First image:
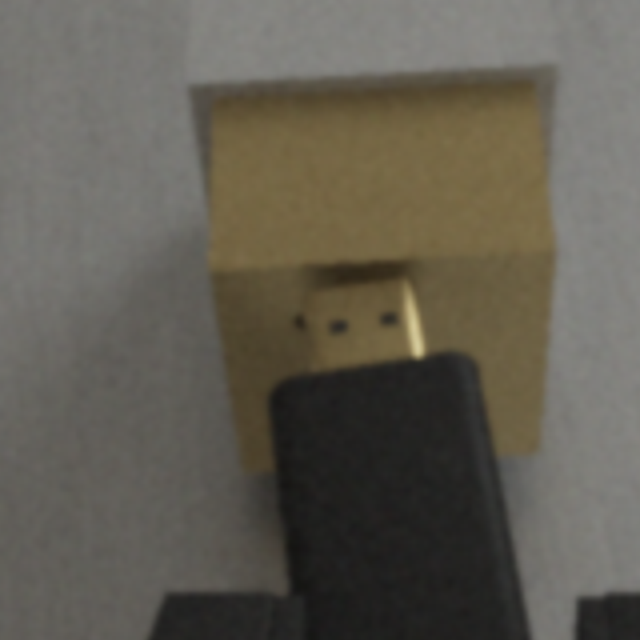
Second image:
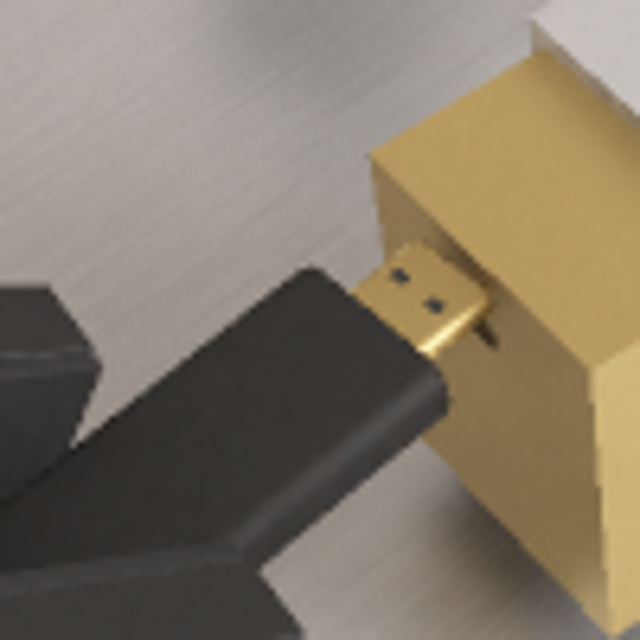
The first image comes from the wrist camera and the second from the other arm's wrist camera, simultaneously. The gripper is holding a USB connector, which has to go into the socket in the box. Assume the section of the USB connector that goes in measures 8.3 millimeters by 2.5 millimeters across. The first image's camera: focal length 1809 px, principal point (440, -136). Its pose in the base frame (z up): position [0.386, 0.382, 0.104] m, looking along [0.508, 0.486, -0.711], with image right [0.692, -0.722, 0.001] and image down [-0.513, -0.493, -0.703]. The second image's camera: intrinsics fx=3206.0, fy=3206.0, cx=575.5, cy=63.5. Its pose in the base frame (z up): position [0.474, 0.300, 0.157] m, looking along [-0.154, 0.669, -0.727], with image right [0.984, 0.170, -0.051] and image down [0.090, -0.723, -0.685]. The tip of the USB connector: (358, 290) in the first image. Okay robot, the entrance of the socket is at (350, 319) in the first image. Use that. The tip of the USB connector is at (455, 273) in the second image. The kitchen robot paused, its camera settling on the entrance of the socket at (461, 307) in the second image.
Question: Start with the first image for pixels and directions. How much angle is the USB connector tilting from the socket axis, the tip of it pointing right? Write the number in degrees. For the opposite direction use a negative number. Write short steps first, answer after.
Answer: Tip at (358, 290)
20 mm back along its center line: (400, 561)
If it were straight, that would be at (370, 558)
The difference has a component of 30.7 px right
At about 15.29 px/mm, that's 30.7 / 15.29 = 2.0 mm
Its back end leans asin(2.0 / 20) = 6° that way, so its tip points left
Final answer: -6
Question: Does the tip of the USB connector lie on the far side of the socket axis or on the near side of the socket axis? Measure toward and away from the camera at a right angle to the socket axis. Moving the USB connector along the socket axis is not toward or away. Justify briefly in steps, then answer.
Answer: The first image: tip at (358, 290), socket at (350, 319)
The second image: tip at (455, 273), socket at (461, 307)
Let g be the gap along the axis, d the offset away from the first image's camera, and s the offset to the right in the first image
s ≈ 0.7 mm
In the first image it looks -2.0 mm out along the axis: 0.86 g + 0.51 d = -2.0
In the second image it looks -2.2 mm across the axis (down is positive): 0.56 d + 0.83 s = -2.2
Solving: g = 0.6 mm, d = -5.0 mm
Final answer: Near side
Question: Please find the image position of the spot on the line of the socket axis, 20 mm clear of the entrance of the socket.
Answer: (360, 582)
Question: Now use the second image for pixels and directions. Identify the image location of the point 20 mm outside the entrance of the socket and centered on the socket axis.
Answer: (223, 457)
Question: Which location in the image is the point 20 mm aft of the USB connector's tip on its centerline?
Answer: (233, 453)
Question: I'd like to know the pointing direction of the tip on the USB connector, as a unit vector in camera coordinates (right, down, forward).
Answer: [0.72, -0.57, 0.41]
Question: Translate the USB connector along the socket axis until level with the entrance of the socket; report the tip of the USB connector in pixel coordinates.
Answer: (462, 269)
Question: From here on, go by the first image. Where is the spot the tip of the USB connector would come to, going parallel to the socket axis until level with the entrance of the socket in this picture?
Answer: (358, 283)
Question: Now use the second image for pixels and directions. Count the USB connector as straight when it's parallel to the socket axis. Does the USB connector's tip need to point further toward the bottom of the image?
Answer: Yes
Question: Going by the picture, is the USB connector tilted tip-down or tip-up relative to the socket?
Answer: tip-up
